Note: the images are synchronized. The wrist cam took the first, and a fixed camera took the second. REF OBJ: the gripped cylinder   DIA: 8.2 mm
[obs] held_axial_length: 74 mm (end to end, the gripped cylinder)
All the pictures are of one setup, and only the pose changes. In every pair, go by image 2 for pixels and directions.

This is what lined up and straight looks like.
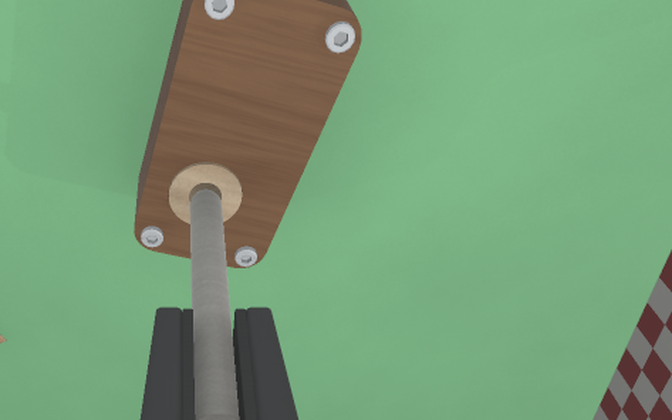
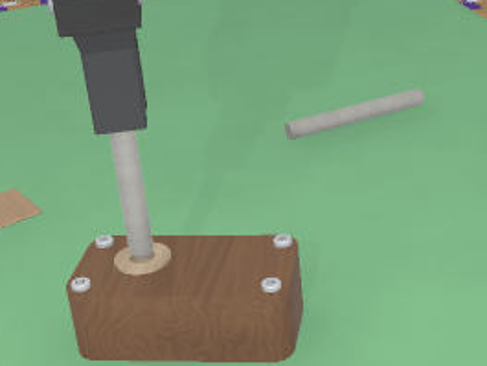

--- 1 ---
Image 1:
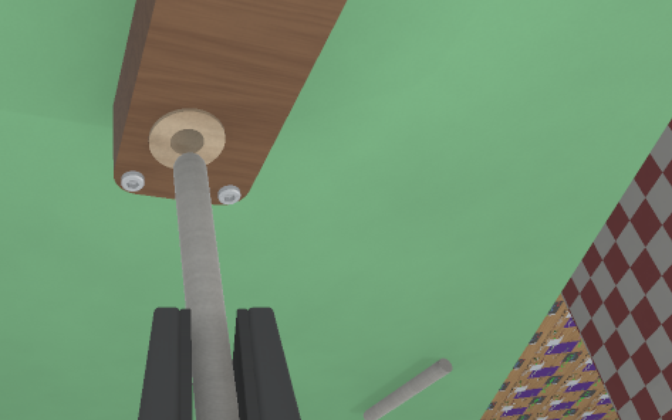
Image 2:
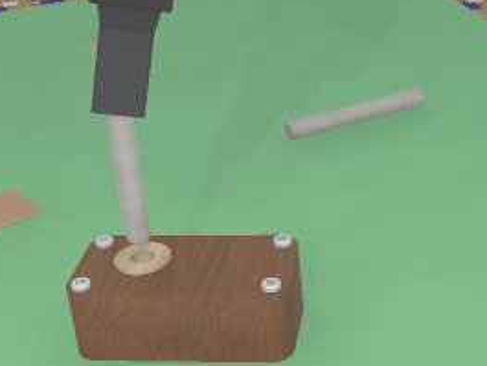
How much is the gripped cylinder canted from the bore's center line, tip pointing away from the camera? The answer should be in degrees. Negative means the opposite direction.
0

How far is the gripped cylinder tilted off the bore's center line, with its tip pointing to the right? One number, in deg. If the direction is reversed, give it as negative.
0

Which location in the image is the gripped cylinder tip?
x=139, y=242

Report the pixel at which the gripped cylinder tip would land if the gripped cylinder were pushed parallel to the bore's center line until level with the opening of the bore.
x=142, y=256

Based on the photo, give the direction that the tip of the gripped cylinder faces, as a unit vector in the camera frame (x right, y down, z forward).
[0.07, 0.89, 0.45]
